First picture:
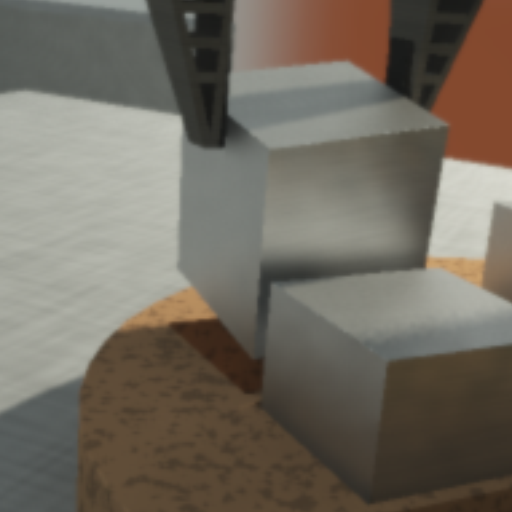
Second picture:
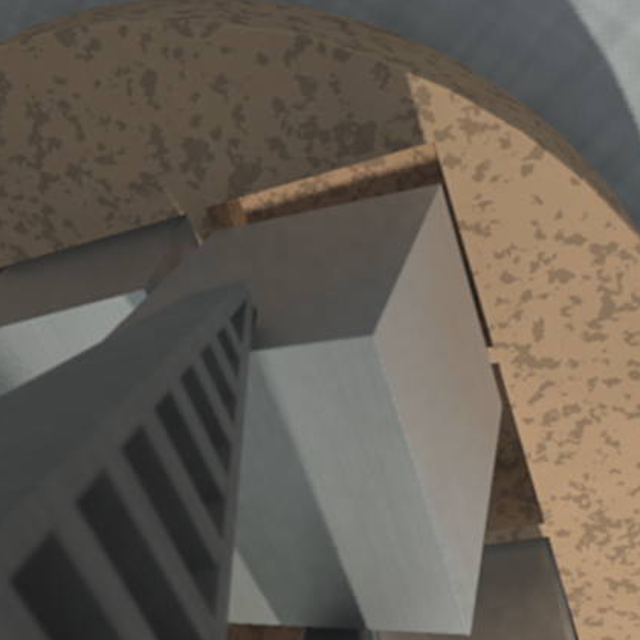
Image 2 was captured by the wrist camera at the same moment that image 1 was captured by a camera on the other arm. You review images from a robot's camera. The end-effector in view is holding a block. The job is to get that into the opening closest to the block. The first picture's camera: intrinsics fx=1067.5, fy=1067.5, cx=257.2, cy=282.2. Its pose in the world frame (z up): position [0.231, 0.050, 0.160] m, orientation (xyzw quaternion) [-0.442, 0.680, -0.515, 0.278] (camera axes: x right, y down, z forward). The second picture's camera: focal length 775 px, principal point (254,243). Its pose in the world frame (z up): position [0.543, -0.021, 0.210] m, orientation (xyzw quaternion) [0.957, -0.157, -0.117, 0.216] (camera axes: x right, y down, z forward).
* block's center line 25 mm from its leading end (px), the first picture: (300,225)
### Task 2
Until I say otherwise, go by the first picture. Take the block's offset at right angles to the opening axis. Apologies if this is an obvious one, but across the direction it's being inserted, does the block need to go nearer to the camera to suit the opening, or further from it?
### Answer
nearer
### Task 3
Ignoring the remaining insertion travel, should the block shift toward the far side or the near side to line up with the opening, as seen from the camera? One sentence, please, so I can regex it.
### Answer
It should shift toward the near side.
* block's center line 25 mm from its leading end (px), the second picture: (326,371)
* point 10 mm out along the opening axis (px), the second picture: (348,298)
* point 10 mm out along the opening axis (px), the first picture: (289,316)
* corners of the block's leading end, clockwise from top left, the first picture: (177,268), (326,241), (416,323), (253,360)
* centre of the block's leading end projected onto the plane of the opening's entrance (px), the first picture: (288,343)
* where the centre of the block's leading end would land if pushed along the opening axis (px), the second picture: (357,281)
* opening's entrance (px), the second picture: (350,278)
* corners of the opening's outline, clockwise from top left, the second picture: (204,208), (434,141), (493,346), (282,390)
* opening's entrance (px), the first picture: (286,345)
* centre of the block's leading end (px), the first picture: (293,295)
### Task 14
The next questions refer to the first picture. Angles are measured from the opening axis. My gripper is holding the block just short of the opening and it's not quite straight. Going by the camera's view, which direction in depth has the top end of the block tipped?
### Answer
Toward the camera
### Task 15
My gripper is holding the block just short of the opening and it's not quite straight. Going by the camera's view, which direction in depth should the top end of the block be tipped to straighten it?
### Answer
Away from the camera
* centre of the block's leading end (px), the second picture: (354,316)
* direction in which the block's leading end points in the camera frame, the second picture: [0.35, -0.40, 0.85]
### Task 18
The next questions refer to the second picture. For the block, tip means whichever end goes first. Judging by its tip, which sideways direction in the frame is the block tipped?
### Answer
Right
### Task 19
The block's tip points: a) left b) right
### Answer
b
